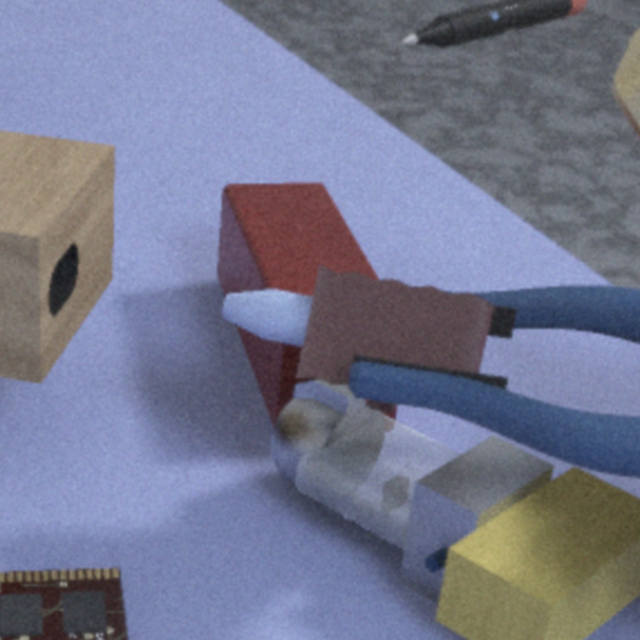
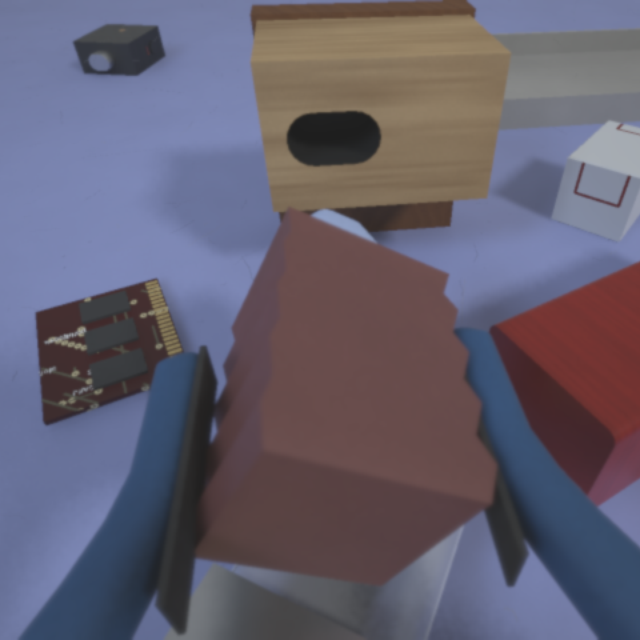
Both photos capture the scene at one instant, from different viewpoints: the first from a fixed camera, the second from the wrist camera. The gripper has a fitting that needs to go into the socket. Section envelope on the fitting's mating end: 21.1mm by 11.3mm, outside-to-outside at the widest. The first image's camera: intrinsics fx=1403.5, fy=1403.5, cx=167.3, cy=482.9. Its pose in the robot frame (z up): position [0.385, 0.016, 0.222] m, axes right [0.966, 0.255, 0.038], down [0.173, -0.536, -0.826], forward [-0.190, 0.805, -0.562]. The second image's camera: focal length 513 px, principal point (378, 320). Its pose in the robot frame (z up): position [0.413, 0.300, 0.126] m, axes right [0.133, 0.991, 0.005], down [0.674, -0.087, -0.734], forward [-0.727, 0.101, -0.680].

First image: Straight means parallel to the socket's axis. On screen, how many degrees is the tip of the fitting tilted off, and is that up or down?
2°, up

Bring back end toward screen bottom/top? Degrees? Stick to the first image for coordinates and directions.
Toward screen top, 2°

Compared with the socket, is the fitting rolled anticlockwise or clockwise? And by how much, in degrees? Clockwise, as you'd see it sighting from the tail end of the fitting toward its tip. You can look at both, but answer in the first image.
clockwise, 28 degrees

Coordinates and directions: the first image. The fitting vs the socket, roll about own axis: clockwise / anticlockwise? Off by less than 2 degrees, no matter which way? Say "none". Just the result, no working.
clockwise

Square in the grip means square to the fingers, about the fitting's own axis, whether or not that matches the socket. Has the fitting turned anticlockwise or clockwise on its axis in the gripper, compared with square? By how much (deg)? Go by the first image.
clockwise, 28 degrees

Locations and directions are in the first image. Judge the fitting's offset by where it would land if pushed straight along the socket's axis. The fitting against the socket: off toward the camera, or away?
toward the camera

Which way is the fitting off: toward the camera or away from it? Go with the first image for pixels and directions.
Toward the camera, 2.3 mm.

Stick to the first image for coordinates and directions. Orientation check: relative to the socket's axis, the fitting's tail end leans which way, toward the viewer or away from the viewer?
toward

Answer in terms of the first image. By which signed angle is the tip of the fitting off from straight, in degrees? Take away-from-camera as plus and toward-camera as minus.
+4°
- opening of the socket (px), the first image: (64, 279)
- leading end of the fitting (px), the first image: (228, 306)
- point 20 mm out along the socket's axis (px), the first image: (144, 291)
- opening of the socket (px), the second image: (334, 139)
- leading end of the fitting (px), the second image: (337, 227)
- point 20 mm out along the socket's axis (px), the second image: (340, 177)
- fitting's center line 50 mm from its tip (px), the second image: (335, 461)
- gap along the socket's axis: 41.0 mm
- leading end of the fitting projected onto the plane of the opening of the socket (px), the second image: (325, 137)
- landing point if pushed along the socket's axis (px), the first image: (61, 280)

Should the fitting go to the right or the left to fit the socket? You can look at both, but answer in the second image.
It should go to the right.

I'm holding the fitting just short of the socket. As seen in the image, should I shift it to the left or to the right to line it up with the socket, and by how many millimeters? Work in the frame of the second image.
To the right, 2.2 mm
